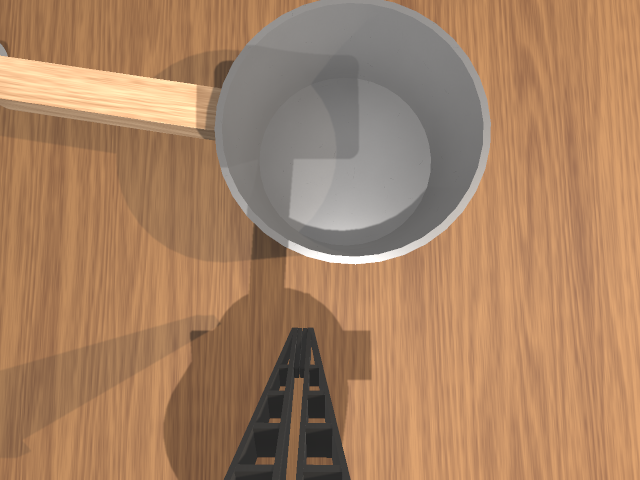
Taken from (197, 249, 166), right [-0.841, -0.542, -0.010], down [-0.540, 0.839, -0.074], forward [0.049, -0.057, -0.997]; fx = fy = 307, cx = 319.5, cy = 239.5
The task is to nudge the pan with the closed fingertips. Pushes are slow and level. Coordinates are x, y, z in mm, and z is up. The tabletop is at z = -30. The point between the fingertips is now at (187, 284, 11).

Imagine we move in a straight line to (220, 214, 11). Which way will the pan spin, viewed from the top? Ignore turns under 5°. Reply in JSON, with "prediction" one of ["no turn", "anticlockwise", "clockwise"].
{"prediction": "no turn"}
